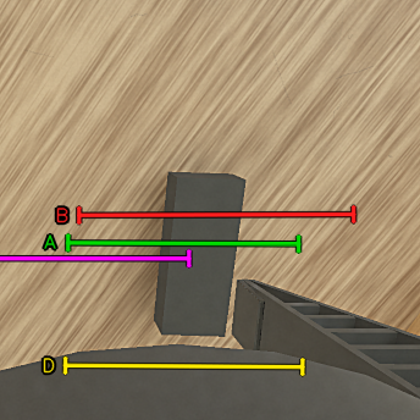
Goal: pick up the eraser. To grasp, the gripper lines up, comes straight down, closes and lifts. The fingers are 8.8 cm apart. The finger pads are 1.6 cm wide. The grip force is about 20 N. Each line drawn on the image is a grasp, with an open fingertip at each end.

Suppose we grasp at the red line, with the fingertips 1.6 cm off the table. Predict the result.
The fingers miss it, and close on air.
